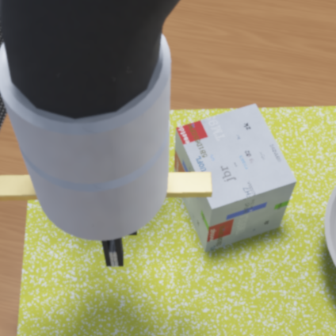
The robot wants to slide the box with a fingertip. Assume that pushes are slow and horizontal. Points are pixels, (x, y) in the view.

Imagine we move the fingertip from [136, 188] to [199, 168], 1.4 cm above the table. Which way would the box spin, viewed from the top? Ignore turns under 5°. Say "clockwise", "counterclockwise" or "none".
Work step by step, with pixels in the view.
In the view, it goes mostly right.
The center of mass is at [229, 179]. Projected to the push's height, it's at [226, 193].
The push's line passes above the center of mass.
Pushing right, above the center of mass, turns it clockwise.
Answer: clockwise
